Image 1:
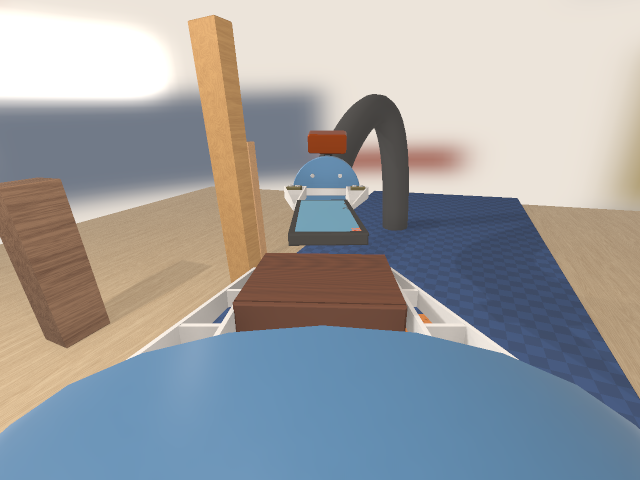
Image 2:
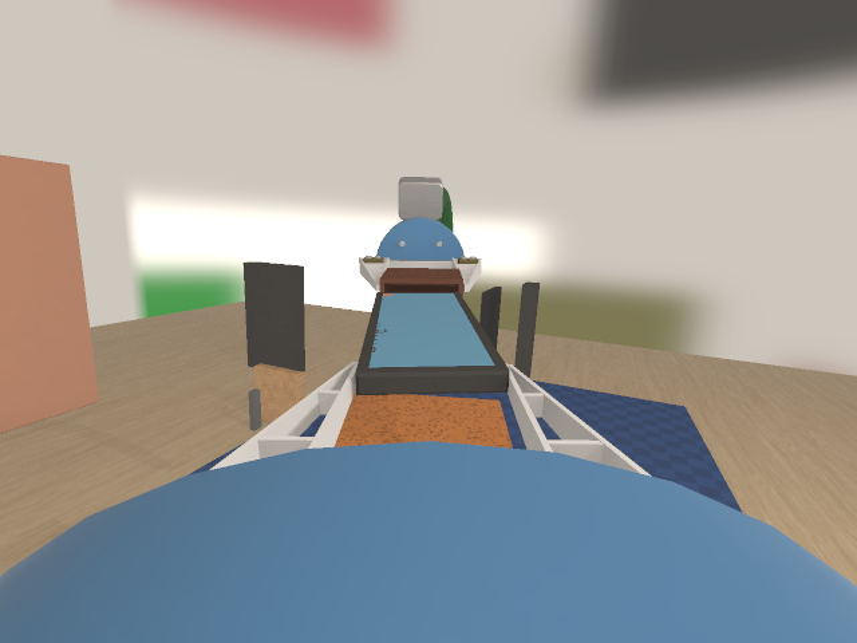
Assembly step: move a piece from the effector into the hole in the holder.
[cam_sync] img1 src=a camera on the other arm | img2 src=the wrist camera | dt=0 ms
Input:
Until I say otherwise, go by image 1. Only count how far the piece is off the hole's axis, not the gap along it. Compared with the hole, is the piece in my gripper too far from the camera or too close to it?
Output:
It's too close to the camera.
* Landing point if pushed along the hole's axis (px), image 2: [420, 285]
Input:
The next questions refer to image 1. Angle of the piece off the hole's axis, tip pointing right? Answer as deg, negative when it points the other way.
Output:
4
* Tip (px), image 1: [328, 239]
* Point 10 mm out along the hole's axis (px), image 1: [325, 261]
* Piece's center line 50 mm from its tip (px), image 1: [325, 219]
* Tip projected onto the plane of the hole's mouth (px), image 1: [326, 261]
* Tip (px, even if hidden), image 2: [418, 297]
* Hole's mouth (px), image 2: [421, 291]
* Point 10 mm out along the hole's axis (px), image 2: [420, 294]
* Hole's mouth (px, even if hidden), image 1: [324, 269]
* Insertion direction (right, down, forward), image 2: [0.01, -0.28, 0.96]
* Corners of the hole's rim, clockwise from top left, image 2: [383, 283], [458, 284], [458, 299], [384, 298]
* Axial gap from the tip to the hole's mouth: 35.4 mm
